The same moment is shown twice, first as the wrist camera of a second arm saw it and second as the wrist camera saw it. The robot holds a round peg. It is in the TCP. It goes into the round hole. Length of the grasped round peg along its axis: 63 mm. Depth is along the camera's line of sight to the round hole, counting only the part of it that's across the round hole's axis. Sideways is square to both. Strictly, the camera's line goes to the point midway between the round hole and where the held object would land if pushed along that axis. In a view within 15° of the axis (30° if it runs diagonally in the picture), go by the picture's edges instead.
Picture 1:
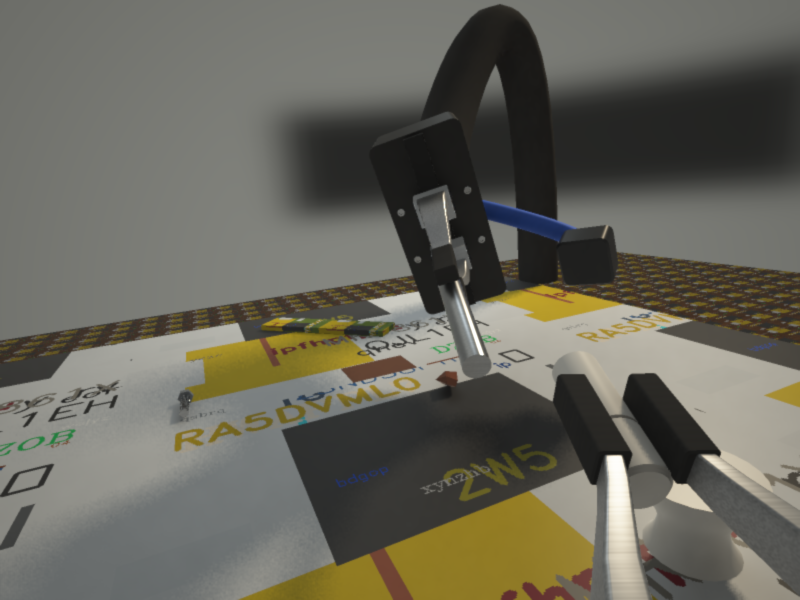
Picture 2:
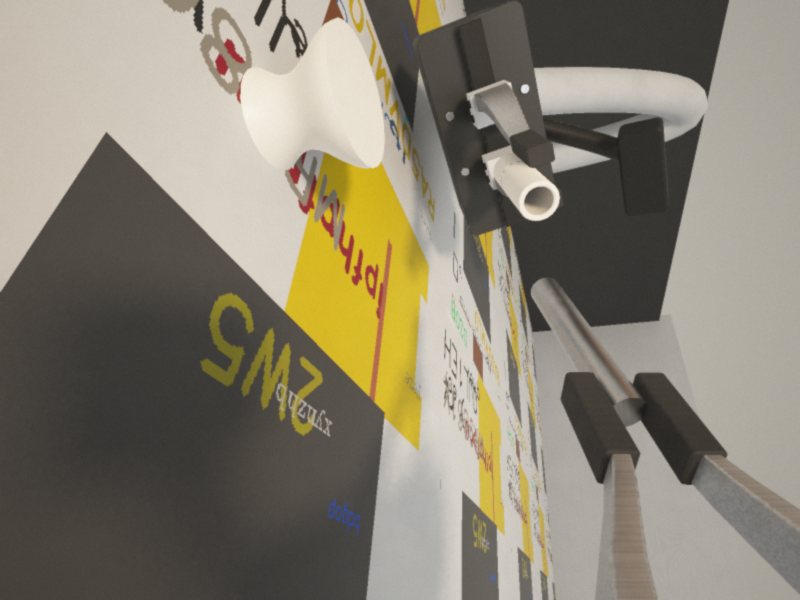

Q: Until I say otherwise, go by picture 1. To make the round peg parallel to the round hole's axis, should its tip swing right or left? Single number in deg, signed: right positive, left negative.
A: -2
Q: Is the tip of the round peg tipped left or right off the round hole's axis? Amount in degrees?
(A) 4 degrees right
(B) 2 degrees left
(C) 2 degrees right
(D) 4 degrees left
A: C
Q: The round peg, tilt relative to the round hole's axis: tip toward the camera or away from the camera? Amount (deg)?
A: Away, 3 degrees
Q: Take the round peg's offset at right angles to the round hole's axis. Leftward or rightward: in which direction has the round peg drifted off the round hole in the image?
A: Leftward
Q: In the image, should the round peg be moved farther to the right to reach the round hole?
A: Yes
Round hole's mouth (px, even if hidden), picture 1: [574, 369]
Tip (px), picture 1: [476, 366]
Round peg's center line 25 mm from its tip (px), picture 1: [464, 328]
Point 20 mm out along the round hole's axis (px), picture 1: [556, 337]
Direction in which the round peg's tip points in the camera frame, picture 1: [0.06, 0.49, -0.87]
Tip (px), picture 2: [544, 289]
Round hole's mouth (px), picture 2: [539, 201]
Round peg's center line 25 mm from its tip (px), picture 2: [570, 328]
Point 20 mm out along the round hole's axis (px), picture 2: [556, 220]
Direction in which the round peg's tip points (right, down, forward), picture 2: [-0.08, -0.52, 0.85]
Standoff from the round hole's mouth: 11 mm
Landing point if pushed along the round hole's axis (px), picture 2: [536, 276]
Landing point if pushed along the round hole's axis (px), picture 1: [481, 386]
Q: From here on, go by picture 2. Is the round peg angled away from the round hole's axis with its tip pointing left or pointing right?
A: Left
